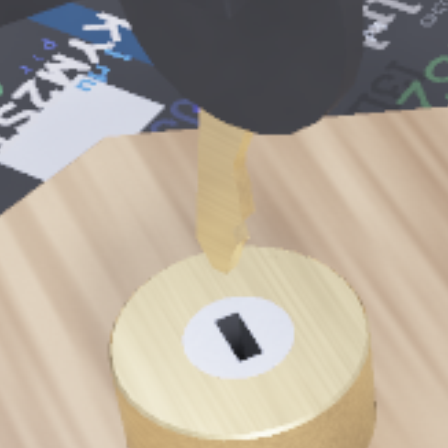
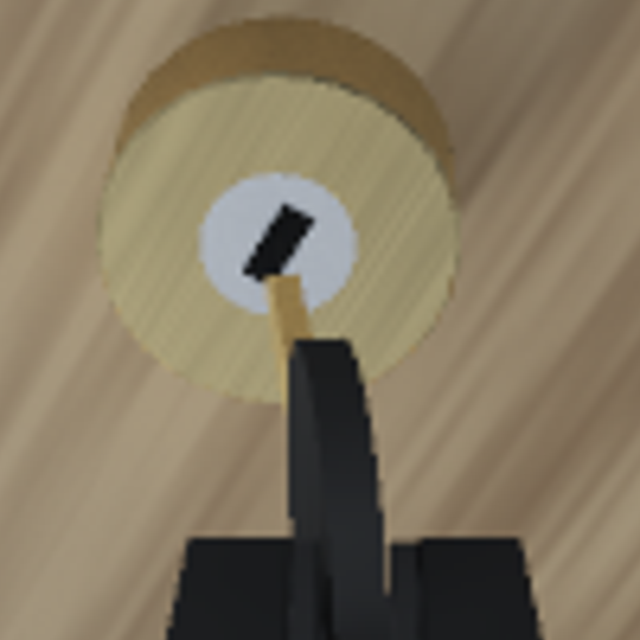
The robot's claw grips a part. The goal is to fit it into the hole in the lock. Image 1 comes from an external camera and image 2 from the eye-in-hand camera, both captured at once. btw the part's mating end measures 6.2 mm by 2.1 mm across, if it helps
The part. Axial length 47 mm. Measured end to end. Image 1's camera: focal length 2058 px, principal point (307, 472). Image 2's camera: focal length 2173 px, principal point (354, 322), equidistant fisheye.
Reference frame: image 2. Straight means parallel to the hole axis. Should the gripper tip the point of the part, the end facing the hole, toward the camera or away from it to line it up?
Away from it
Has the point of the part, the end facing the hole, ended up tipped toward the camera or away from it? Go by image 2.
Toward the camera
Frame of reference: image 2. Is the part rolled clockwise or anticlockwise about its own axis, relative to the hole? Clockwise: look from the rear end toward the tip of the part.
Anticlockwise
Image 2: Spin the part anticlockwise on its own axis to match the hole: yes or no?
No
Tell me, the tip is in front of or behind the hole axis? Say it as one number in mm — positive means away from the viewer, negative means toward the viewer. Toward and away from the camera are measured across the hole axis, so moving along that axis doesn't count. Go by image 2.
-1
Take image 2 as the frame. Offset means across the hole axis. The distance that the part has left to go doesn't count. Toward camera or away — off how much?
1 mm toward the camera.
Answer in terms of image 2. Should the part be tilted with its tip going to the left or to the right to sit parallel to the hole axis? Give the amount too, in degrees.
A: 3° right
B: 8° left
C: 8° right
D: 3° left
C
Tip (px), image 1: (225, 265)
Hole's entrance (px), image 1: (238, 337)
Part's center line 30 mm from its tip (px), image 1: (234, 29)
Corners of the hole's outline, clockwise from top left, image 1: (213, 321), (237, 311), (263, 353), (239, 362)
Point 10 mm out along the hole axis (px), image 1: (229, 272)
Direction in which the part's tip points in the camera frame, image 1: [-0.06, 0.68, 0.73]
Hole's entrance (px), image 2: (278, 245)
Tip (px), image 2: (280, 290)
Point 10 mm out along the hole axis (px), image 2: (273, 301)
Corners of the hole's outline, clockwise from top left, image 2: (283, 201), (316, 218), (272, 289), (240, 272)
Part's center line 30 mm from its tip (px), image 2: (328, 529)
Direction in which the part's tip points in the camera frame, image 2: [-0.13, -0.51, 0.85]
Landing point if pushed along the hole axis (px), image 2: (284, 234)
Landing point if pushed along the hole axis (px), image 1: (234, 330)
